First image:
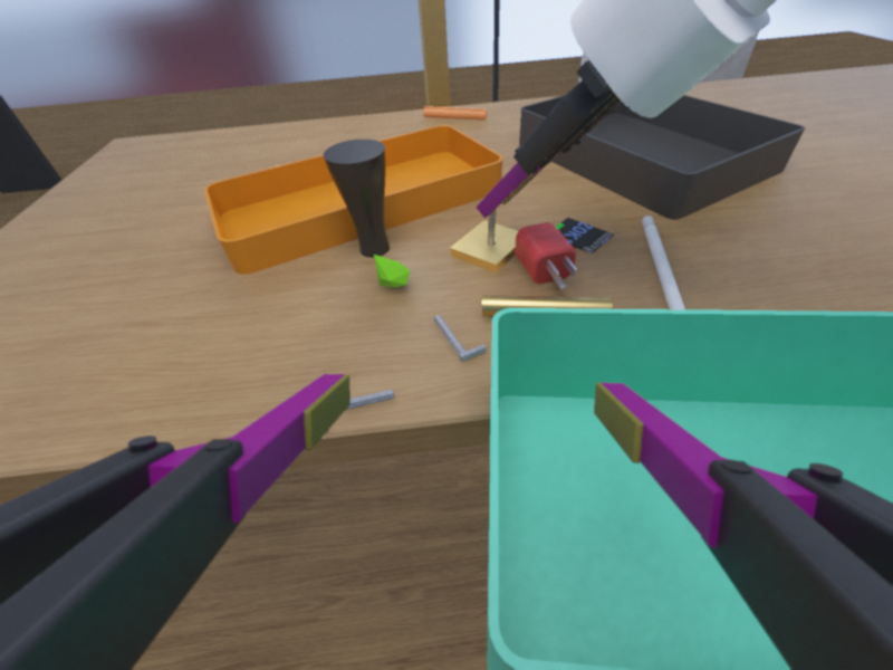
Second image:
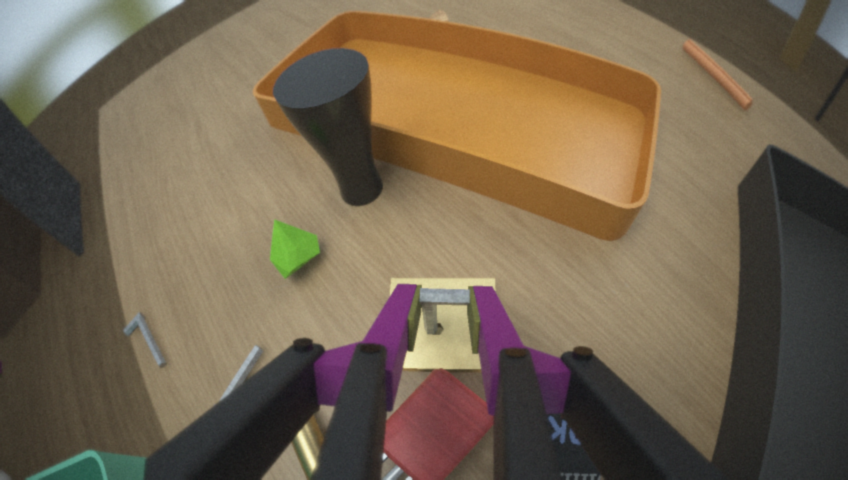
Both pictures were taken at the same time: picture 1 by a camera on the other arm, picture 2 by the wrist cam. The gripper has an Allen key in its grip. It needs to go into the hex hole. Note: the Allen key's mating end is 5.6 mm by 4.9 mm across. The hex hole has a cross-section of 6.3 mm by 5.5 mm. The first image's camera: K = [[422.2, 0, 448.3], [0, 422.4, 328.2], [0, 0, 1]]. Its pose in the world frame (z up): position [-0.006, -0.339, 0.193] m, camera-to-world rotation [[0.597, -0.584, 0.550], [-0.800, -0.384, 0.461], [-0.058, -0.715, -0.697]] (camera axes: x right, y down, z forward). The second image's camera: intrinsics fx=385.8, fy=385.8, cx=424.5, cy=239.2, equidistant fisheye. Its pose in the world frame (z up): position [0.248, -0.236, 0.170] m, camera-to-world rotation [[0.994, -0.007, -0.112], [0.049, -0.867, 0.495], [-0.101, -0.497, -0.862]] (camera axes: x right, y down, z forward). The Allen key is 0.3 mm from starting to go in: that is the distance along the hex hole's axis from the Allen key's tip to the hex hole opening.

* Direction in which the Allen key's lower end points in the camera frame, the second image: [0.04, 0.50, 0.87]
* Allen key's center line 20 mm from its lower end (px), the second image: [429, 314]
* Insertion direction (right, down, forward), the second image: [0.10, 0.50, 0.86]
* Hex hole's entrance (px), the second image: [436, 329]
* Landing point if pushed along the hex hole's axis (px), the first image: [490, 244]
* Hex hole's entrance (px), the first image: [492, 243]
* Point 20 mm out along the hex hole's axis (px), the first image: [492, 220]
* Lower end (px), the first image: [490, 244]
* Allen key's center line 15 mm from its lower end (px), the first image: [491, 226]
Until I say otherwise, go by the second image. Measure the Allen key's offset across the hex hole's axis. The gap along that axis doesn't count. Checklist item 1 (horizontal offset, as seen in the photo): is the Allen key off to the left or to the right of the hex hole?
Left
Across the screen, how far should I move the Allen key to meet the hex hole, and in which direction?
2.5 mm to the right
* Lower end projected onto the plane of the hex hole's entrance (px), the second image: [431, 329]
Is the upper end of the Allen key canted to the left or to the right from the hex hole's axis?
Right
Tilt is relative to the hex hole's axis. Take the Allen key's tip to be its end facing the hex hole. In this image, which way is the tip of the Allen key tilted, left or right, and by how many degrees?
Left, 3.6 degrees
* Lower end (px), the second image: [430, 329]
